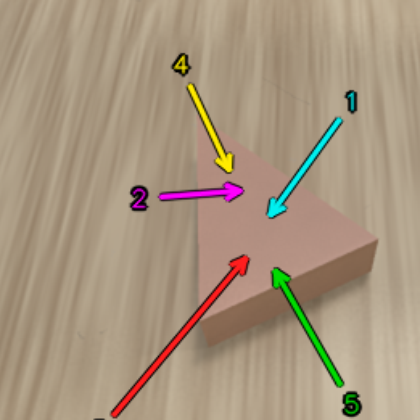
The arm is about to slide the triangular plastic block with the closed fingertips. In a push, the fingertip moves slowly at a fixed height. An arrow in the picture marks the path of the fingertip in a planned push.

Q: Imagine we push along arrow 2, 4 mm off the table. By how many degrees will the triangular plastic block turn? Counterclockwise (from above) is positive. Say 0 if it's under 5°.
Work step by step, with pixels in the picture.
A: The push goes from (161, 196) to (239, 190).
In the picture, it goes mostly right.
The center of mass is at (258, 234). Projected to the push's height, it's at (259, 245).
The push's line passes above the center of mass.
Pushing right, above the center of mass, turns it clockwise.
Answer: -30
